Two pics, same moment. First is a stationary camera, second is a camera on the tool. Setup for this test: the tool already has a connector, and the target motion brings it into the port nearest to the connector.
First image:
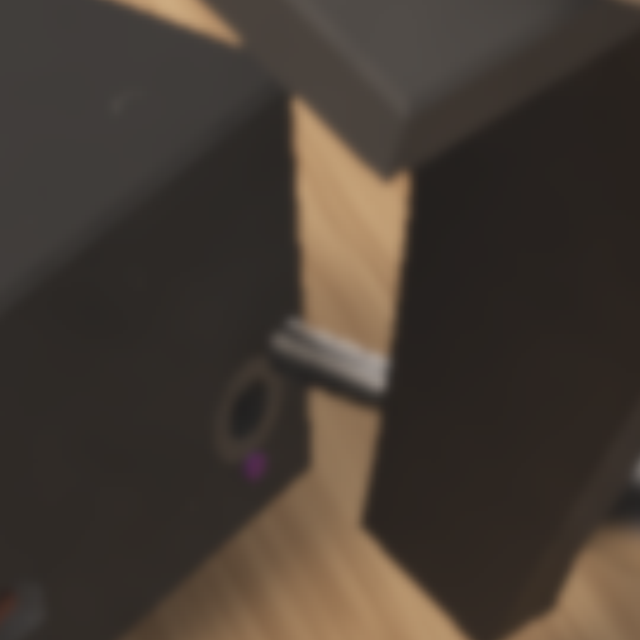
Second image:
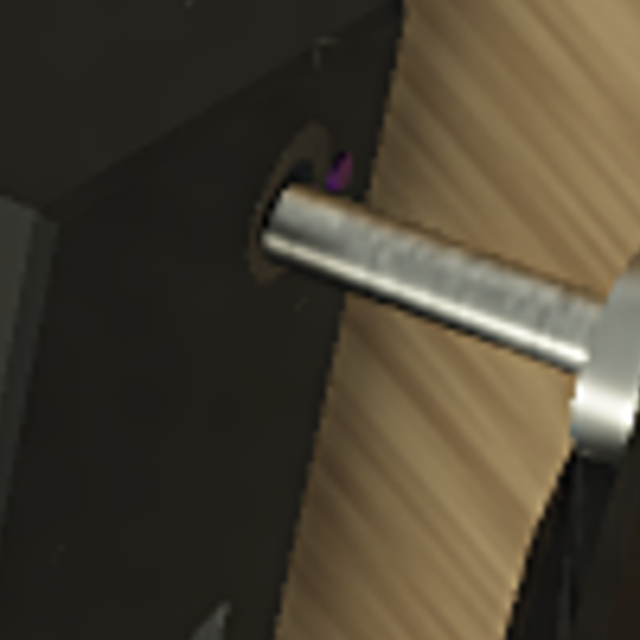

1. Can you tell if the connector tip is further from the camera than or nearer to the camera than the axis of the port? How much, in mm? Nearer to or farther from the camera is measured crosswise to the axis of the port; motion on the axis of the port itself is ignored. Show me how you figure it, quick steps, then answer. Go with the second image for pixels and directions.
The second image: tip at [274, 217], port at [289, 203]
The first image: tip at [277, 343], port at [248, 409]
Let g be the gap along the axis, d the offset away from the second image's camera, and s the offset downward in the second image
s ≈ 0.9 mm
In the second image it looks -0.4 mm out along the axis: 0.94 g + 0.35 d = -0.4
In the first image it looks -5.1 mm across the axis (down is positive): 0.95 d + 0.32 s = -5.1
Solving: g = 1.7 mm, d = -5.7 mm
=> Nearer, 5.7 mm
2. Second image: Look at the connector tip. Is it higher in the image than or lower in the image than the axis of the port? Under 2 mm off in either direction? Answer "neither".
neither
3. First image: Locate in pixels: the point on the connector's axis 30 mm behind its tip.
[630, 492]
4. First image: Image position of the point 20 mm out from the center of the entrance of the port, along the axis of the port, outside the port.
[475, 507]
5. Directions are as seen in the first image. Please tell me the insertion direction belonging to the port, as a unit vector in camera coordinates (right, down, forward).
[-0.82, -0.37, 0.44]
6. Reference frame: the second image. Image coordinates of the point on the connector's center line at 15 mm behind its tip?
[560, 323]
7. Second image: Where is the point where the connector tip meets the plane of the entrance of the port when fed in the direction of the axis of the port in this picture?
[243, 206]
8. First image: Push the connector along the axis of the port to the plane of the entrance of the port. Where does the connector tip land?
[259, 336]
